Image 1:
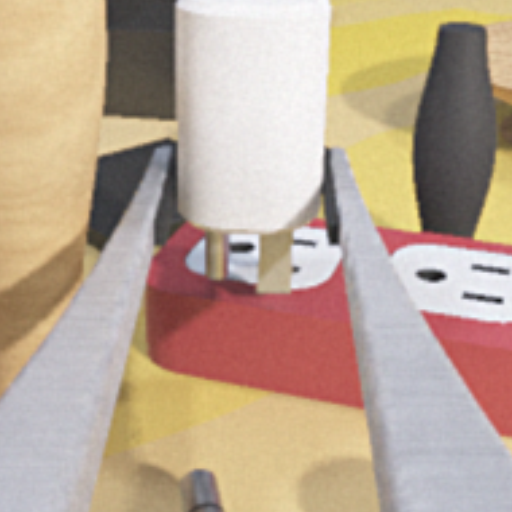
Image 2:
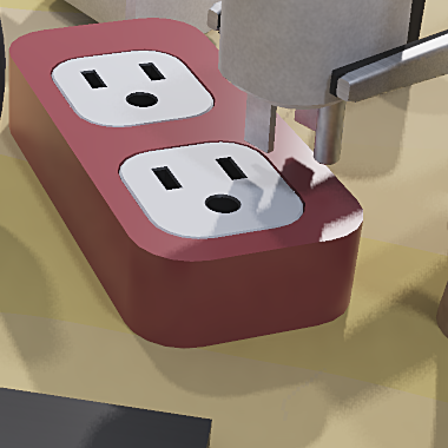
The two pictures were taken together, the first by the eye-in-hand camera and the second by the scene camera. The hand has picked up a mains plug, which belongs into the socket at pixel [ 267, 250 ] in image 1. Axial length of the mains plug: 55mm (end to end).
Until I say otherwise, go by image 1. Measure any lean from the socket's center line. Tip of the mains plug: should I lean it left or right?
Right.
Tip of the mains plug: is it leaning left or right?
Left.
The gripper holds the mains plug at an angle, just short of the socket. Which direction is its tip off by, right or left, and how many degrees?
Left, 2 degrees
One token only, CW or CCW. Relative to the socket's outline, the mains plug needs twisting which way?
CW
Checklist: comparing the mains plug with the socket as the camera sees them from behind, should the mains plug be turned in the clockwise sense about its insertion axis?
Yes
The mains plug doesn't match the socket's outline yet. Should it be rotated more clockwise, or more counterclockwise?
It should be rotated more clockwise.
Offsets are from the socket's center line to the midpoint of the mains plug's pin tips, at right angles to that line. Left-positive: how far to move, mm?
-4.0 mm
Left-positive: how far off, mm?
4.0 mm
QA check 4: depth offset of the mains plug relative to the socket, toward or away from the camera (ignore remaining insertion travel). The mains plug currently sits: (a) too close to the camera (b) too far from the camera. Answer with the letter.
a
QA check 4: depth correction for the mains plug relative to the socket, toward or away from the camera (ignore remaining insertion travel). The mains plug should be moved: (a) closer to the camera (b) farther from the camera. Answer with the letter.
b
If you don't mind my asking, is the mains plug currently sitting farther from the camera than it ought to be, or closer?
closer
